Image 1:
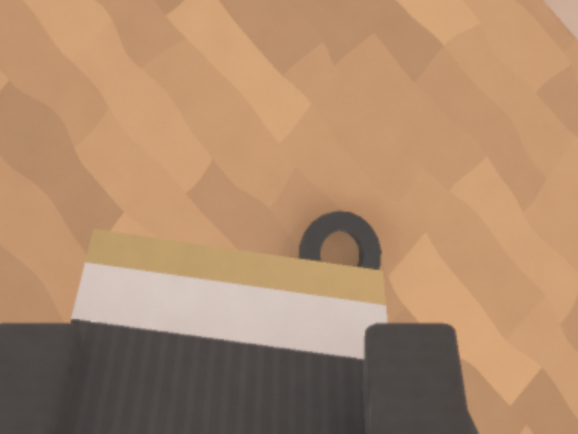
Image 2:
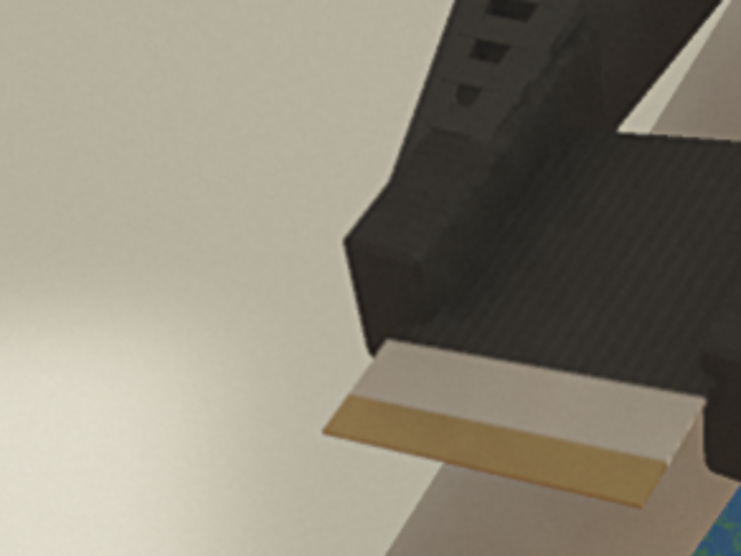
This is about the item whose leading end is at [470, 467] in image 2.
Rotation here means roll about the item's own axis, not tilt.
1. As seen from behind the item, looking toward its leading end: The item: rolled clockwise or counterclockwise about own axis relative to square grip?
clockwise
